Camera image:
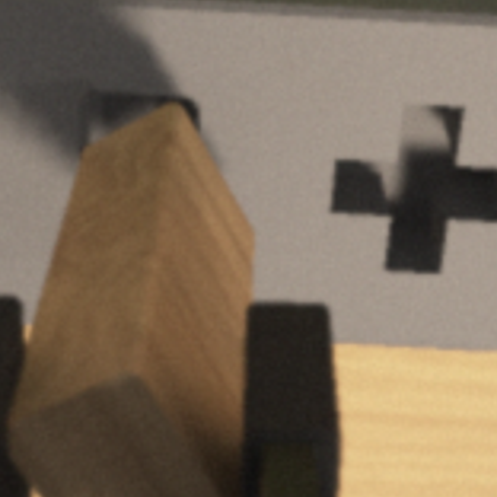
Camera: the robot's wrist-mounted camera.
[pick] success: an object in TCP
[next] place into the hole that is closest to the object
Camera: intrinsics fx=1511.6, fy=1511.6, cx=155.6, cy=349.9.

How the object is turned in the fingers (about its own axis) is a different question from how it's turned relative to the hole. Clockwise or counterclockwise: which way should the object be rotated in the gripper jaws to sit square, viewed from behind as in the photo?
Clockwise
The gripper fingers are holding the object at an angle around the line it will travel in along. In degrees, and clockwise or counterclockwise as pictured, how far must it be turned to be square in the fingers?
30 degrees, clockwise
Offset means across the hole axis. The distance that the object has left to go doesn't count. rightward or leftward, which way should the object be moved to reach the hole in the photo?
leftward
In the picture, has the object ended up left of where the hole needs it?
No
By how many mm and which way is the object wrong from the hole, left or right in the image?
4.0 mm right
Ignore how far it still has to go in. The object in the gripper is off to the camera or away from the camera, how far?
To the camera, 2.9 mm.
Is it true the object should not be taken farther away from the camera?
No
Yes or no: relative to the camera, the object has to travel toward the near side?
No
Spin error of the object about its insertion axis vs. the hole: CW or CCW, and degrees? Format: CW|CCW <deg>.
CCW 32
